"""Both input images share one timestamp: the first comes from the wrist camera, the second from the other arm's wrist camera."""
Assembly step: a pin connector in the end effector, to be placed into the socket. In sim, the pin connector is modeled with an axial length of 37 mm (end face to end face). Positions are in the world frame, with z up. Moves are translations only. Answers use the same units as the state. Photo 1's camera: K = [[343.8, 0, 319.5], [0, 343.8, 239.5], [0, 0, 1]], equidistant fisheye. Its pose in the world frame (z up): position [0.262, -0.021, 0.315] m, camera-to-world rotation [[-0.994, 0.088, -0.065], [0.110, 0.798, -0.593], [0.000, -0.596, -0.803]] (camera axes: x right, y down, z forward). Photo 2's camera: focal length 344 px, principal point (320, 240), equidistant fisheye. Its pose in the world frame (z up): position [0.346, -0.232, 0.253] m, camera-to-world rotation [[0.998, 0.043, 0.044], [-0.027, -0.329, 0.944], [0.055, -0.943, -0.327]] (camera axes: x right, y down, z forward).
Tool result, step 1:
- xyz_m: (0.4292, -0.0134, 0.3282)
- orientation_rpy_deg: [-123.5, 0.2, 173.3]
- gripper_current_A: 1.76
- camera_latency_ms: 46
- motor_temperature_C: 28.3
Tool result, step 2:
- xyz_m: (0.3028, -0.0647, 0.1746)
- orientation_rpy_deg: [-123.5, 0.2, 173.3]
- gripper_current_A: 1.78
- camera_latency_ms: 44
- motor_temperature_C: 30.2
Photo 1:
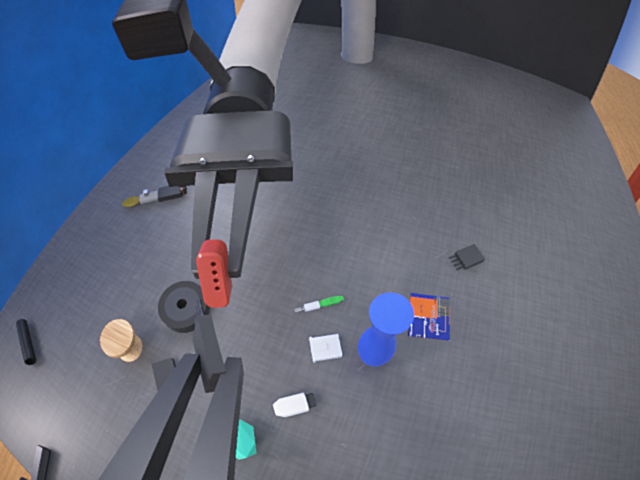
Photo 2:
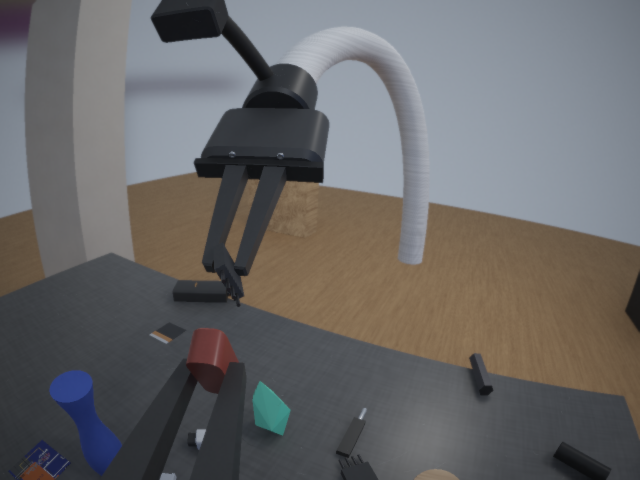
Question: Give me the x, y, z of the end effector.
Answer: (0.3028, -0.0647, 0.1746)
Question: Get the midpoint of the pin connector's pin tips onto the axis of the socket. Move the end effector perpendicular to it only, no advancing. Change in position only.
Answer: (-0.0046, -0.0001, 0.0001)
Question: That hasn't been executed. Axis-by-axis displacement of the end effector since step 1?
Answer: (-0.1264, -0.0513, -0.1536)
